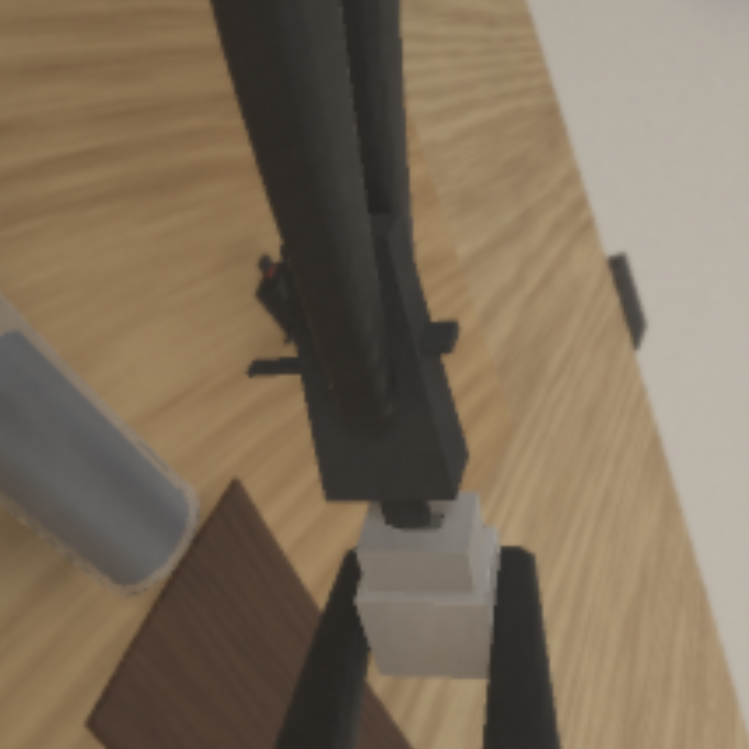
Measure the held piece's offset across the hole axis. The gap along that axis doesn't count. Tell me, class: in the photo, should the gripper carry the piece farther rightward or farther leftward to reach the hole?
It should carry it farther rightward.

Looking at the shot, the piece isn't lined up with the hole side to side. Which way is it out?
Left

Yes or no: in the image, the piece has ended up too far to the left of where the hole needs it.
Yes

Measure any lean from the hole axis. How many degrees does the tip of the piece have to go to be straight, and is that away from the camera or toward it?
6°, away from the camera
